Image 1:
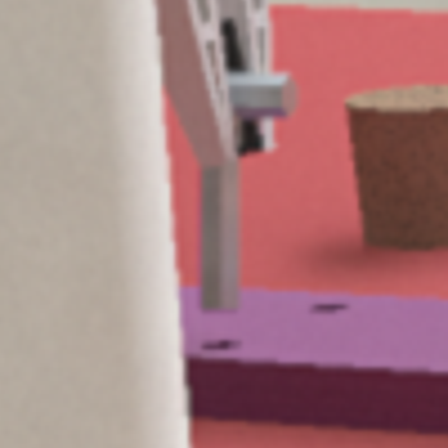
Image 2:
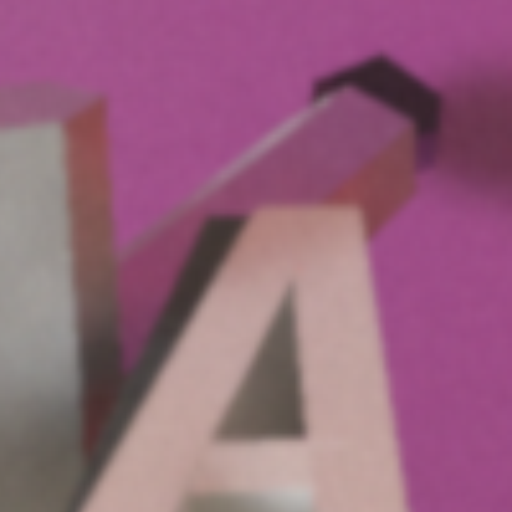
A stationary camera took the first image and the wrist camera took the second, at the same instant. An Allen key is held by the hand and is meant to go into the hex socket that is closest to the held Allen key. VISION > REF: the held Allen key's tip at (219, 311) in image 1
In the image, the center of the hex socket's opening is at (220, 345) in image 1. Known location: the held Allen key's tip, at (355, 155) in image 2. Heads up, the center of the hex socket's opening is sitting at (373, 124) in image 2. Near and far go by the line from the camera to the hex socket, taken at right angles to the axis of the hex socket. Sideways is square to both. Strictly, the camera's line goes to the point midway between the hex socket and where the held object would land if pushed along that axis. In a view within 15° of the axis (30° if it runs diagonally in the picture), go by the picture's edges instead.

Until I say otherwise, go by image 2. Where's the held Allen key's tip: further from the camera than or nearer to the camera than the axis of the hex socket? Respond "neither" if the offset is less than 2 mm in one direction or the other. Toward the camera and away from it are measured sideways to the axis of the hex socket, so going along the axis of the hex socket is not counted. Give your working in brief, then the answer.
Image 2: tip at (355, 155), hex socket at (373, 124)
Image 1: tip at (219, 311), hex socket at (220, 345)
Let g be the gap along the axis, d the offset away from image 2's camera, and s the offset to the right in image 2
s ≈ 0.0 mm
In image 2 it looks 1.5 mm out along the axis: 0.31 g + 0.95 d = 1.5
In image 1 it looks 5.0 mm out along the axis: 0.98 g + 0.15 d - 0.11 s = 5.0
Solving: g = 5.1 mm, d = -0.1 mm
So: neither

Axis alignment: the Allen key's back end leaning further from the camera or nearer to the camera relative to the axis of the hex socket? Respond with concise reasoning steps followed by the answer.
Tip at (355, 155)
30 mm back along its center line: (38, 425)
If it were straight, that would be at (204, 423)
The difference has a component of 81.9 px further from the camera
At about 30.16 px/mm, that's 81.9 / 30.16 = 2.7 mm
Its back end leans asin(2.7 / 30) = 5° that way, so its tip points nearer to the camera
So: Further

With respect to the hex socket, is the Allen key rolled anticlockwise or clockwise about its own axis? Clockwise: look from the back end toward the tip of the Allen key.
Anticlockwise

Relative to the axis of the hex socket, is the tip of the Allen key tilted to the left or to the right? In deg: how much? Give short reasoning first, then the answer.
Tip at (355, 155)
30 mm back along its center line: (38, 425)
If it were straight, that would be at (204, 423)
The difference has a component of 144.0 px to the left
At about 31.5 px/mm, that's 144.0 / 31.5 = 4.6 mm
Its back end leans asin(4.6 / 30) = 9° that way, so its tip points to the right
So: Right, 9 degrees
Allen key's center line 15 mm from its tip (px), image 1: (219, 207)
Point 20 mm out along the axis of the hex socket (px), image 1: (211, 209)
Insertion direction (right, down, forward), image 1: [0.04, 0.97, 0.24]
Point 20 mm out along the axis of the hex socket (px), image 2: (290, 272)
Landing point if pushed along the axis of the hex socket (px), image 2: (373, 122)
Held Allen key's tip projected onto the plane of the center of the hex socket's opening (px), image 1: (221, 345)

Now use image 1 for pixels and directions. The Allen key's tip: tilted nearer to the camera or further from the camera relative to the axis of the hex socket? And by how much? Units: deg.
Nearer, 9 degrees
